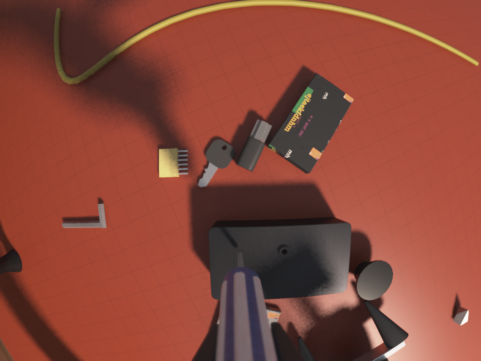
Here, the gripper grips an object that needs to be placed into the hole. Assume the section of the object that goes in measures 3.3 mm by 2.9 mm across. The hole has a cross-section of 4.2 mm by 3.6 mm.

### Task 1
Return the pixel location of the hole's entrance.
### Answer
[284, 251]

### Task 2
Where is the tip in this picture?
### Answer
[239, 253]

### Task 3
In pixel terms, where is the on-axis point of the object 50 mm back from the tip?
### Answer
[242, 297]

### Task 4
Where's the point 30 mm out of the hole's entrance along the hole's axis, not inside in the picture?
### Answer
[292, 267]

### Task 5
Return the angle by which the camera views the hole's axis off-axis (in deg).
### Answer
19 degrees

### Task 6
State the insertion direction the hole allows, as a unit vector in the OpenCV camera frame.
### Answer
[0.03, 0.01, 1.00]

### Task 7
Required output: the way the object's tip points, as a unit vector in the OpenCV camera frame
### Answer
[-0.03, -0.12, 0.99]

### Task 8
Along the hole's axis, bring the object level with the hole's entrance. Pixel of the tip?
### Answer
[240, 252]

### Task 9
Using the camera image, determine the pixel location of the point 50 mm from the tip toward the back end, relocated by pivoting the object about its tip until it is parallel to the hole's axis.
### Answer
[236, 285]

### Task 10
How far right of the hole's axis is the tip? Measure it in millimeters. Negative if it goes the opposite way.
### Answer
-28.8

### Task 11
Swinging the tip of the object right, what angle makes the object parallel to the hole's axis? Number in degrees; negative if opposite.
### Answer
+1

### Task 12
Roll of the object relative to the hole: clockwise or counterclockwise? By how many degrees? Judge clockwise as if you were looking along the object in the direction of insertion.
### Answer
Hard to tell from this view: somewhere between 7 degrees clockwise and 43 degrees counterclockwise. A closer look or another angle would help.

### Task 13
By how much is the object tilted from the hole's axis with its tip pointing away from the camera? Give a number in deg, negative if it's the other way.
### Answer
-8

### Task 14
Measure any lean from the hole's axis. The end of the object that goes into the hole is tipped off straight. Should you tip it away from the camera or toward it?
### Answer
away

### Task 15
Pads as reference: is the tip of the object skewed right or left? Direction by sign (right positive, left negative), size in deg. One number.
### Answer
-1
